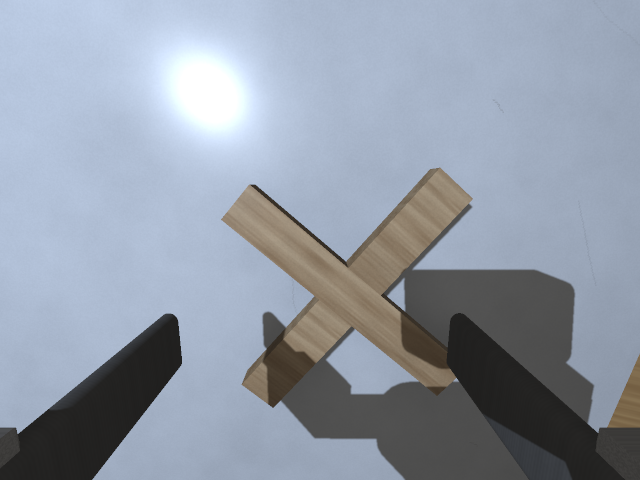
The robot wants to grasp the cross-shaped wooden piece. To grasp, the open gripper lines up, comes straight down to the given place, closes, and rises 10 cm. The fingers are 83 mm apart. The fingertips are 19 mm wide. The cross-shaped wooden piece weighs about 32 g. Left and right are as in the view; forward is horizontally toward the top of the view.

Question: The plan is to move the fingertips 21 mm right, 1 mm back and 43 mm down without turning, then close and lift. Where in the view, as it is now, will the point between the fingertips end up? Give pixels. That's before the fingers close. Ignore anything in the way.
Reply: (362, 294)

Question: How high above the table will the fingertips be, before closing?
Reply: 8 mm

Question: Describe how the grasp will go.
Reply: It's held firmly, and lifts cleanly.
